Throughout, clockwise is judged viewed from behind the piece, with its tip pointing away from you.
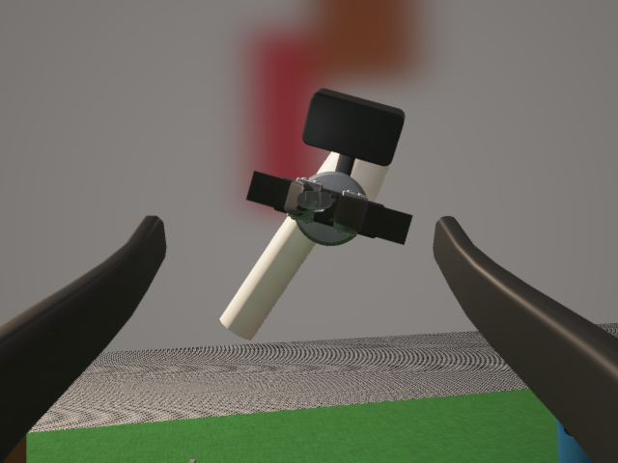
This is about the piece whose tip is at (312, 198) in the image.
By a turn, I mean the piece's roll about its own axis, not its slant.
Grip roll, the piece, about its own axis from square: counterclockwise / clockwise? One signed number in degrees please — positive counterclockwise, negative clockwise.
-17.2
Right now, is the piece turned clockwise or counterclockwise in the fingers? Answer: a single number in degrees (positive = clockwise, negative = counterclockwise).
17.2
